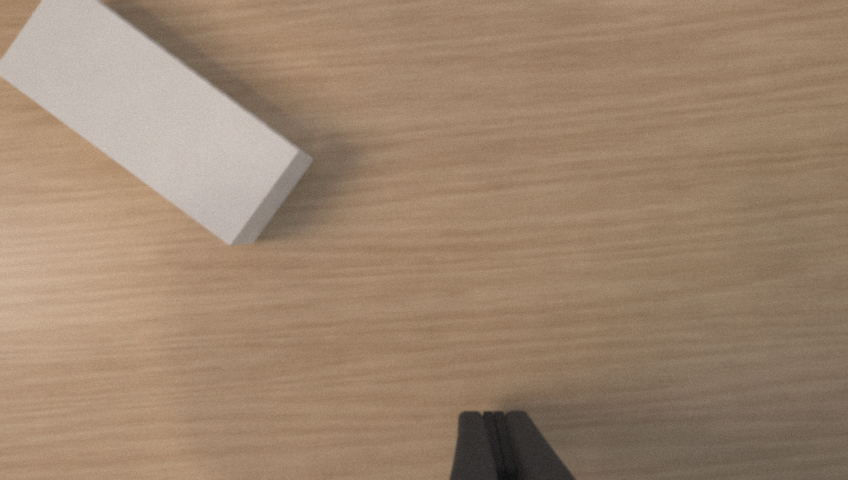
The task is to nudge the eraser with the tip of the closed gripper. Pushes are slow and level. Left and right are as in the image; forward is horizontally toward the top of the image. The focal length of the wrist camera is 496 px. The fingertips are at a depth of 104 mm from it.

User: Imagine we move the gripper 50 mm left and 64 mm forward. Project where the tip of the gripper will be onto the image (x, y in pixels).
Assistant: [253, 125]

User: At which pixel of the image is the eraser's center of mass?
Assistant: [163, 117]

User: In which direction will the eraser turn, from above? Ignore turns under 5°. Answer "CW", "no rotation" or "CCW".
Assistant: CCW
